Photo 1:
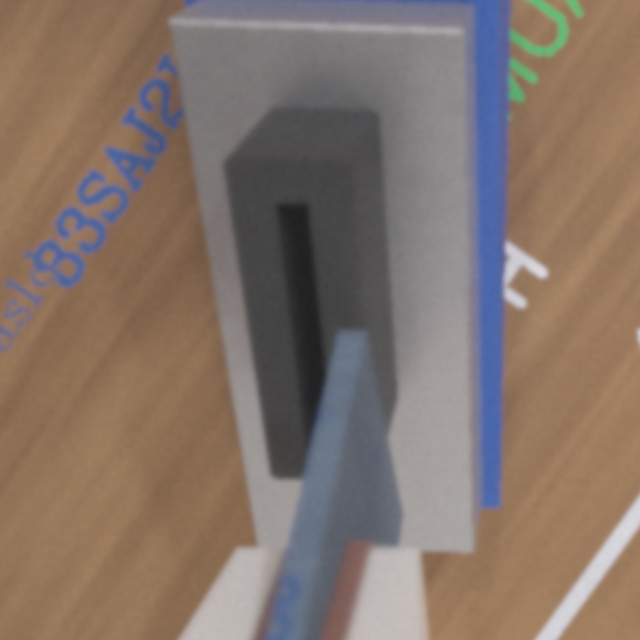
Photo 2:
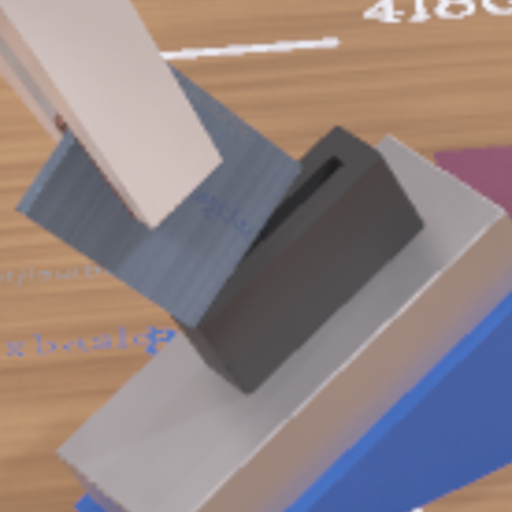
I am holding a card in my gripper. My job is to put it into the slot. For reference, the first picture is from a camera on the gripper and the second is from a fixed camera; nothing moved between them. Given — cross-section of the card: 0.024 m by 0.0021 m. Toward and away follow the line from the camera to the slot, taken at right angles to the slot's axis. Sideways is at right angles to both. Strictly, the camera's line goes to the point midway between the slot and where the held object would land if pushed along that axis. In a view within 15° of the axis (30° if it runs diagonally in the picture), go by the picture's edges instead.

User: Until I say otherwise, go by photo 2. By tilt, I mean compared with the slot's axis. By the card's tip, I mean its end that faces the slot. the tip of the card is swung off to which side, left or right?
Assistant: right
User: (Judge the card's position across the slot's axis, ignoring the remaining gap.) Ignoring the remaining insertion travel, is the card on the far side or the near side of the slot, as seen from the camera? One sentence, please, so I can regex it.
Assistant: It is on the near side.
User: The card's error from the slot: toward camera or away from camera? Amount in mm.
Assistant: Toward camera, 7.7 mm.
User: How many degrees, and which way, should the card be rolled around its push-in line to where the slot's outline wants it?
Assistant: 2° clockwise.
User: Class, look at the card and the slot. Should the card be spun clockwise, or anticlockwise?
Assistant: clockwise
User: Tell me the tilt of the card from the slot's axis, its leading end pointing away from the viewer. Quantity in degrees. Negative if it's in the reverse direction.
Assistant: 4
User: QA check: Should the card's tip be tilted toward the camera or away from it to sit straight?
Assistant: The tip should be tilted 4° toward the camera.
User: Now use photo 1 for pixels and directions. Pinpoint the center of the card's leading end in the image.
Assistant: (374, 430)
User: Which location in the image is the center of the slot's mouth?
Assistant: (307, 334)
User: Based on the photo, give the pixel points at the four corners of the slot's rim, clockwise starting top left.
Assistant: (275, 202), (308, 203), (334, 448), (306, 448)
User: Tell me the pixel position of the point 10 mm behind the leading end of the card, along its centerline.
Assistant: (356, 527)
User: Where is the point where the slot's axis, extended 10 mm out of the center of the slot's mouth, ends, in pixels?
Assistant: (278, 396)
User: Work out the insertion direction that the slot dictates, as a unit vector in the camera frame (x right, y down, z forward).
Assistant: [-0.01, -0.51, 0.86]
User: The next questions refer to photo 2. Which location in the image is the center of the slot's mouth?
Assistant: (269, 225)
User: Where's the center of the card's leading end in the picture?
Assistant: (244, 245)
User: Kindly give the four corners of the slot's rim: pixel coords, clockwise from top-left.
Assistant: (193, 288), (332, 155), (345, 163), (204, 297)
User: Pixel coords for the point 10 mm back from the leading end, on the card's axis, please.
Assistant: (193, 209)
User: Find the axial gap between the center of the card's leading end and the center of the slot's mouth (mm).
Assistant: 6.3 mm
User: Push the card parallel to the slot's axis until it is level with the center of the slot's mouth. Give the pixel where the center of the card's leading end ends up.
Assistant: (266, 277)
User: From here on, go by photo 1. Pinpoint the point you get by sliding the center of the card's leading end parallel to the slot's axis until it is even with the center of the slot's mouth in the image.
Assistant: (386, 390)
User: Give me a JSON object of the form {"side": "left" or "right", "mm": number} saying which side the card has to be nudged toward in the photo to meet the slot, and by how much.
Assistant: {"side": "left", "mm": 8.2}
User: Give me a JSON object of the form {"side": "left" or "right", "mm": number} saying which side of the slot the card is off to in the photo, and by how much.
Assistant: {"side": "right", "mm": 8.2}
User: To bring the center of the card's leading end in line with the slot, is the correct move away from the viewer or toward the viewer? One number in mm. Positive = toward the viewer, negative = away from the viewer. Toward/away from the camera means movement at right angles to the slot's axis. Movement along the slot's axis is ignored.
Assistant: 2.8
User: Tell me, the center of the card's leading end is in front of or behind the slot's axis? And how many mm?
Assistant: Behind, 2.8 mm
